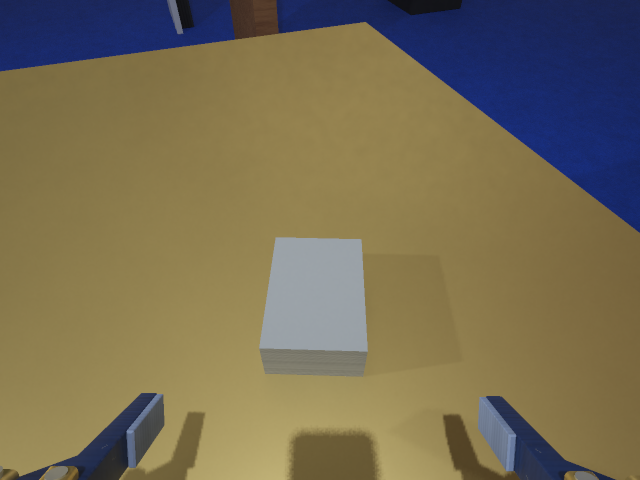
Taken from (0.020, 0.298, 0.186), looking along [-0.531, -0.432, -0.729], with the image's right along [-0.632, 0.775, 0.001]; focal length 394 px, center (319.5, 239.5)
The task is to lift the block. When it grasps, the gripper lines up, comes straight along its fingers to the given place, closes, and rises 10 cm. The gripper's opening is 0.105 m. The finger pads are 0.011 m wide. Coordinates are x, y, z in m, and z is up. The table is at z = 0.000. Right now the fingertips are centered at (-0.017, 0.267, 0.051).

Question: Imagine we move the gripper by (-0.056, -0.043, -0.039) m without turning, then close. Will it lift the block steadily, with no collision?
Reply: Yes
